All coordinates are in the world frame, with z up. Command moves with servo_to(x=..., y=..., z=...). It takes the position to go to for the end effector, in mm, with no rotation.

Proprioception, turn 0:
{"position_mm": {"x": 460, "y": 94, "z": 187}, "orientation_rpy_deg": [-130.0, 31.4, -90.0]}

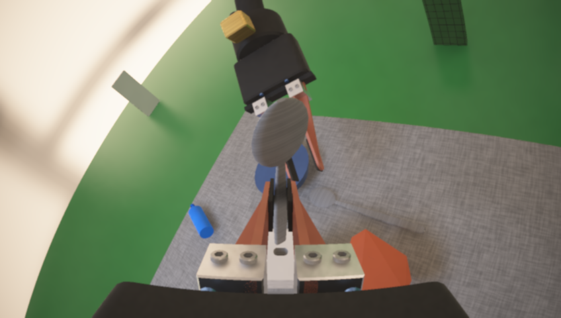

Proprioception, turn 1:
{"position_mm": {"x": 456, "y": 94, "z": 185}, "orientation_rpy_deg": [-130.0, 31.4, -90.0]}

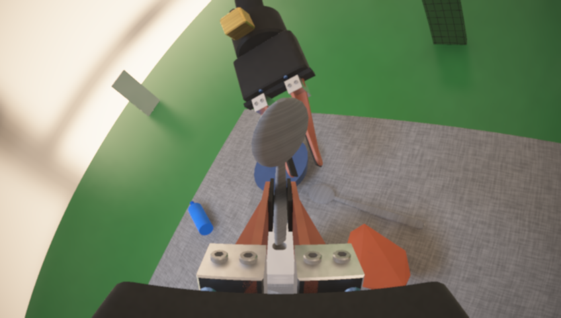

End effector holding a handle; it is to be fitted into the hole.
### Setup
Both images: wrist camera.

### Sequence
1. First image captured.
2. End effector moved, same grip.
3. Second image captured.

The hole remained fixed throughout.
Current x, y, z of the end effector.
{"x": 456, "y": 94, "z": 185}
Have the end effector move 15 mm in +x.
servo_to(x=471, y=94, z=185)
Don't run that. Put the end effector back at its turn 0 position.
servo_to(x=460, y=94, z=187)
